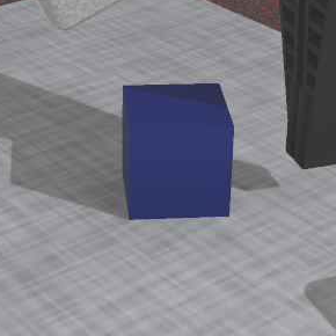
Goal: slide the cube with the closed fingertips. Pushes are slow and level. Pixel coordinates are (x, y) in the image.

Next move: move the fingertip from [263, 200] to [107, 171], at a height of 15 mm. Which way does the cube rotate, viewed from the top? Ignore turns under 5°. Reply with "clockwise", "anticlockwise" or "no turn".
clockwise
